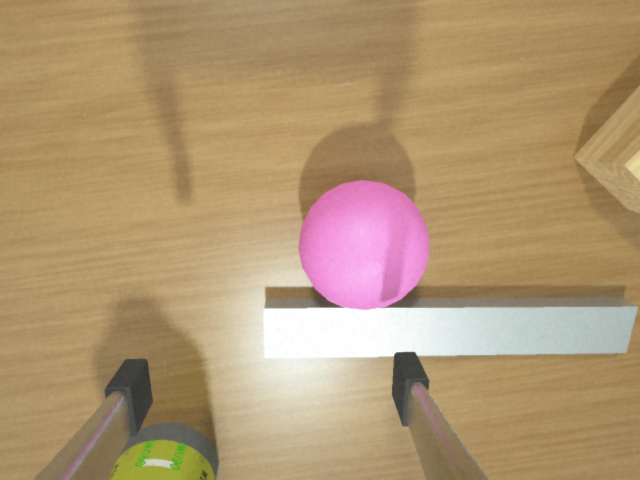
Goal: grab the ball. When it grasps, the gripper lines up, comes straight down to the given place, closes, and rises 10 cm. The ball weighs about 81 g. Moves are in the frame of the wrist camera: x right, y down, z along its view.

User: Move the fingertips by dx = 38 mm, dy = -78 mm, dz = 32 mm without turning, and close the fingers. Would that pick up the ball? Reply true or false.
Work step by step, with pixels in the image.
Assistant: Open fingertips: (264, 180) and (463, 179)
Their height above the table: 42 mm
Way in: clear.
The fingers overlap it by 9 mm from their tips.
They only catch its edge, so the first finger pushes it aside.
Answer: false

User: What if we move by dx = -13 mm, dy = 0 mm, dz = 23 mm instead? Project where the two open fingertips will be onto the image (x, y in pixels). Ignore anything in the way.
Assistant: (142, 362) and (353, 357)

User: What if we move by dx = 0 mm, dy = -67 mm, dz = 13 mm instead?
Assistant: (163, 201) and (387, 199)

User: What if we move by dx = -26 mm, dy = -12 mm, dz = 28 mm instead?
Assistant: (117, 333) and (324, 328)

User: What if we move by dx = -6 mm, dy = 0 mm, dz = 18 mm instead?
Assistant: (153, 366) and (371, 360)

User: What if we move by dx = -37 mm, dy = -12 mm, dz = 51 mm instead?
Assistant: (117, 320) and (301, 316)

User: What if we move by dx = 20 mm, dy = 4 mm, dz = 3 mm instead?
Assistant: (207, 387) and (443, 380)

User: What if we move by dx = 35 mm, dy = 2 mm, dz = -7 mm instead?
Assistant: (242, 392) and (492, 384)
